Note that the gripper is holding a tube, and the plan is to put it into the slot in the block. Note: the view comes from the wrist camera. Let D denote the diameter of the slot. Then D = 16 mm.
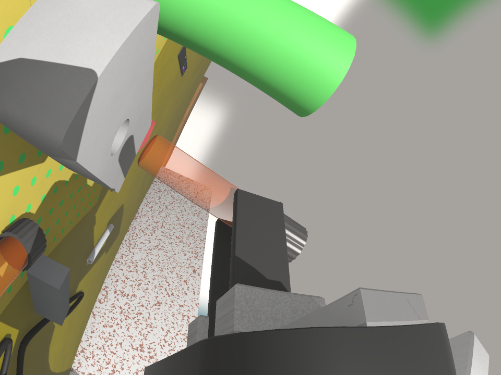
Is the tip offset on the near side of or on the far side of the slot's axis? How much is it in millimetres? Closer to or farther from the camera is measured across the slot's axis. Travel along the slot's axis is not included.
0.0 mm
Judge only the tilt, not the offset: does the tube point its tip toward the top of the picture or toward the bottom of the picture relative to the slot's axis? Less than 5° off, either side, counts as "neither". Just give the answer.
Up
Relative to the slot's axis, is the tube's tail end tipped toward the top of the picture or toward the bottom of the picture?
Down
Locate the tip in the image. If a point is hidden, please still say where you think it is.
(147, 149)
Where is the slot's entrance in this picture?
(120, 137)
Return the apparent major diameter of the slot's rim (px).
40
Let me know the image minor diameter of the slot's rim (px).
9
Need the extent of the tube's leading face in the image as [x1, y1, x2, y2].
[137, 135, 156, 163]
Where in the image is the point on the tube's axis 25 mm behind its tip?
(198, 183)
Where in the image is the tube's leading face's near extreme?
(144, 147)
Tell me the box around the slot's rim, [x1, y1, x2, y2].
[110, 118, 129, 155]
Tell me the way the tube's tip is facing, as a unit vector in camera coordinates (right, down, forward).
[-0.81, -0.55, -0.22]
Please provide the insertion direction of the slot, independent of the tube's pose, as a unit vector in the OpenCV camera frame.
[-0.87, -0.40, -0.28]
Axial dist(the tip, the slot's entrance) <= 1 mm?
No
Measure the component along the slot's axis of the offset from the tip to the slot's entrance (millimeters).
12.3
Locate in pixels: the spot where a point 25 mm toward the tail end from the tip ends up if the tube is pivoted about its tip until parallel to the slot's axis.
(203, 175)
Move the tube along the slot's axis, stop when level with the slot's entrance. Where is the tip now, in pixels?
(120, 136)
